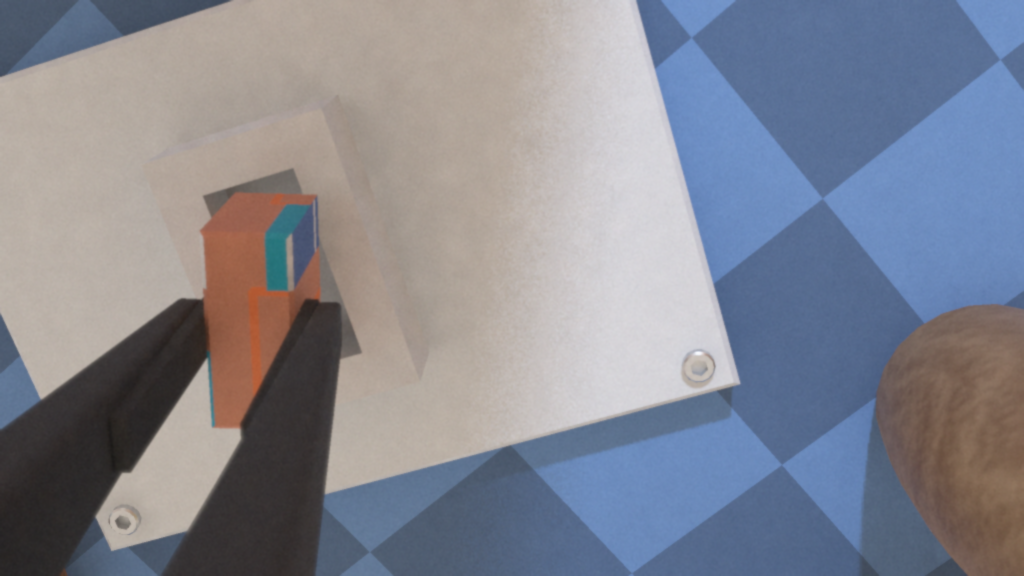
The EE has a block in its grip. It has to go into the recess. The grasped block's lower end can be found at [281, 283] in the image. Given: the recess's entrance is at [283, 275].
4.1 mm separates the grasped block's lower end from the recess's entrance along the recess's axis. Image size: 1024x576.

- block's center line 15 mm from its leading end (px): [258, 320]
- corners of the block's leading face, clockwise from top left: [240, 195], [314, 197], [319, 366], [249, 364]
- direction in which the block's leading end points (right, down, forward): [0.00, -0.32, 0.95]
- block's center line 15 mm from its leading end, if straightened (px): [253, 318]
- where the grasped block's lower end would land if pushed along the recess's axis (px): [287, 274]
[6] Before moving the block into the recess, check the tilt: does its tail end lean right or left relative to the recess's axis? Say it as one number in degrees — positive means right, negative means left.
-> 2
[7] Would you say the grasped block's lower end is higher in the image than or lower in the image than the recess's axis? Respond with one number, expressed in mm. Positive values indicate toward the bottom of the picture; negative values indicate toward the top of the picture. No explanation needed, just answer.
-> 0
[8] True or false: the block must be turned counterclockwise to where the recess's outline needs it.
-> True
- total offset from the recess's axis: 1 mm
